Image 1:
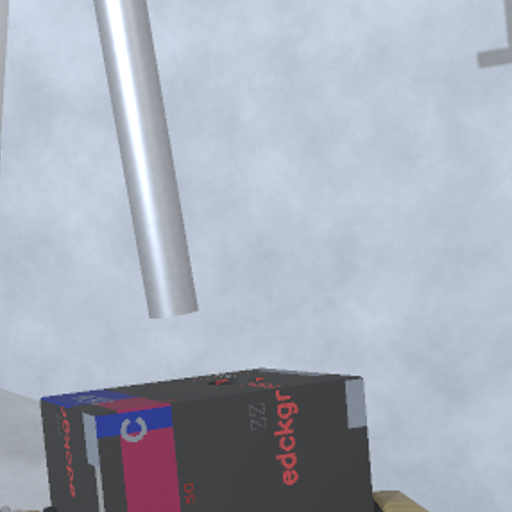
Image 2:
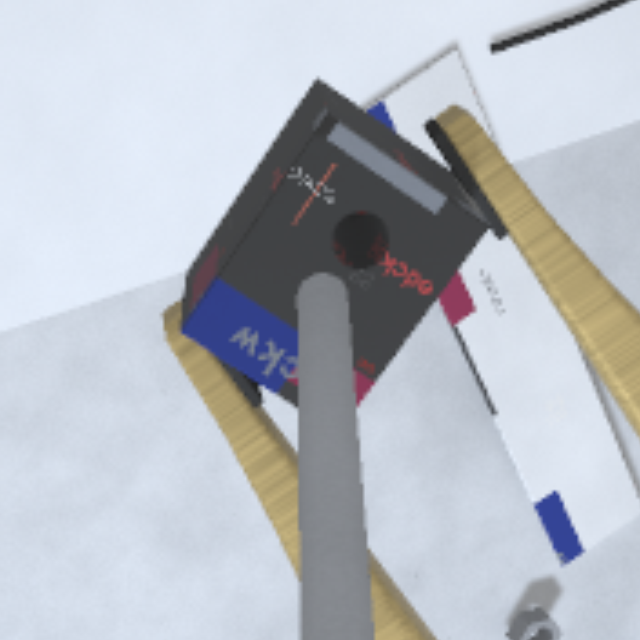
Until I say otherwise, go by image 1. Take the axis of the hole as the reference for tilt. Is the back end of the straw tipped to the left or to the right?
left
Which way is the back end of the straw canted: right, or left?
It's canted left.
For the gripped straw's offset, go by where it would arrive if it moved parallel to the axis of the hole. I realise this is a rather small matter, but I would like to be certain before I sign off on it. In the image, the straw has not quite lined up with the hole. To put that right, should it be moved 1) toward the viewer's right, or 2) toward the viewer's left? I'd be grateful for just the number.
1
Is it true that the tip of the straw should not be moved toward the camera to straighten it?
No
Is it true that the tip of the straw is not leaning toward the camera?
Yes
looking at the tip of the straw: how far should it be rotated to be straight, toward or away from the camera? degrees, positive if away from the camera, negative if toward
-4°
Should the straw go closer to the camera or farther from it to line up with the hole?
Farther
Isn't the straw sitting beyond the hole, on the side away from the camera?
No
